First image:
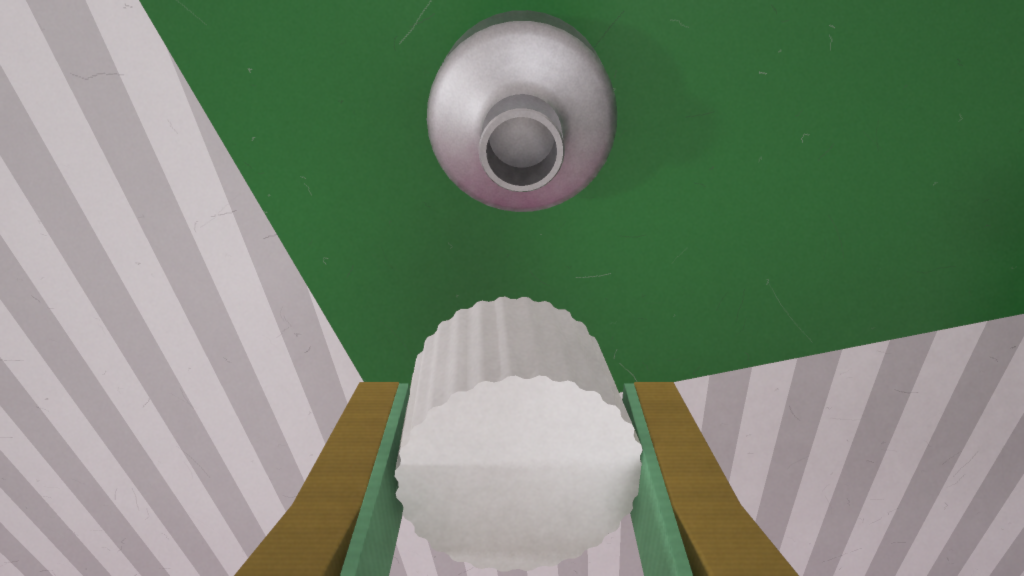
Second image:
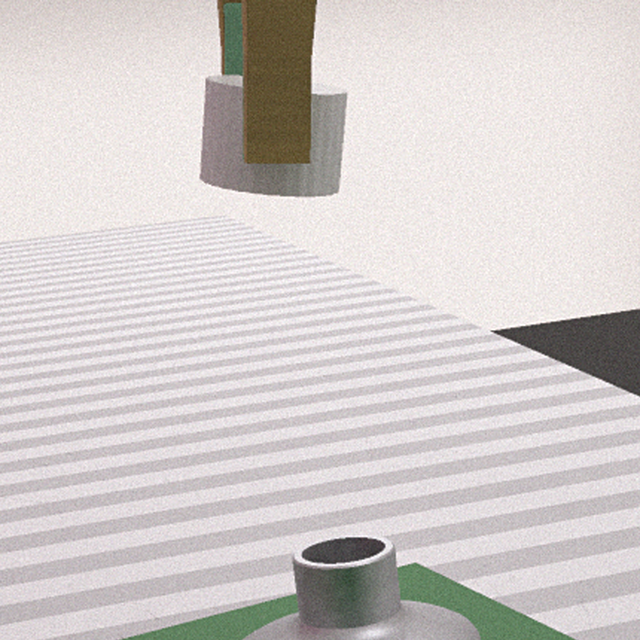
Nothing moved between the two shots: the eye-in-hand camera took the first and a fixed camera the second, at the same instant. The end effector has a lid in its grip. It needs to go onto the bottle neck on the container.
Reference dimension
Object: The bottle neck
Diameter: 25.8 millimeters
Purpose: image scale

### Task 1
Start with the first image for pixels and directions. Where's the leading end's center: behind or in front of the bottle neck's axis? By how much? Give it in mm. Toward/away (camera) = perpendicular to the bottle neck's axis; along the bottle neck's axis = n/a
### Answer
behind, 8 mm

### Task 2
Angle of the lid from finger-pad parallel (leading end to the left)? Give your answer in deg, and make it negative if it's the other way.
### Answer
4

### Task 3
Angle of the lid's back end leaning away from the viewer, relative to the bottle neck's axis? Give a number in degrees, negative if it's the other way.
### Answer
-10

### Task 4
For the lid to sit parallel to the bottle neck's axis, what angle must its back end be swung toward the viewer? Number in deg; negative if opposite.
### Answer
-10

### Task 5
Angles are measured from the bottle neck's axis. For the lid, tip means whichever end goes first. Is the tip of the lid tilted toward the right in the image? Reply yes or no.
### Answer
no

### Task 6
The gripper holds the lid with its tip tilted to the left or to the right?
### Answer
The tip is tilted to the left.
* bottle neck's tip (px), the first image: [521, 152]
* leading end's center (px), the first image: [510, 384]
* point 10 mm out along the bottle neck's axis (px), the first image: [521, 164]
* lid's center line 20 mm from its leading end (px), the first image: [519, 464]
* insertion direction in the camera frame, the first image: [0.01, -0.56, 0.83]
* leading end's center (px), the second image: [269, 184]
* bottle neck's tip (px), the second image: [343, 550]
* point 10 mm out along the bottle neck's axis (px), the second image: [339, 511]
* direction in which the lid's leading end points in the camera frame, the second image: [-0.11, 0.95, 0.28]
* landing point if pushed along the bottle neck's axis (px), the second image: [312, 553]
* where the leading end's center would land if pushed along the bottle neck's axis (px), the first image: [516, 177]

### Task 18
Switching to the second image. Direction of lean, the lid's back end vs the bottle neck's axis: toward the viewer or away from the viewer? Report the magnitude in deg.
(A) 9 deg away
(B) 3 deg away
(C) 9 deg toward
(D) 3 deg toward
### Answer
D

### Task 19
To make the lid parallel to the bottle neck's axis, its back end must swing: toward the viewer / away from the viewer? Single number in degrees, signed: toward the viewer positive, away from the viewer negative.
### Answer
-3

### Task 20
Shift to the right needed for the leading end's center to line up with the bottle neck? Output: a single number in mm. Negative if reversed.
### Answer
8

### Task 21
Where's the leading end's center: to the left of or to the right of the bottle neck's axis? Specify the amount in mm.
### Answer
left, 8 mm

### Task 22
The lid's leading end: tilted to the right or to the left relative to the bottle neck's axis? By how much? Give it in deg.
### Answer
left, 11 deg

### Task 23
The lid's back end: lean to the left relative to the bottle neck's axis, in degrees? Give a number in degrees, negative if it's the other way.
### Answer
-11
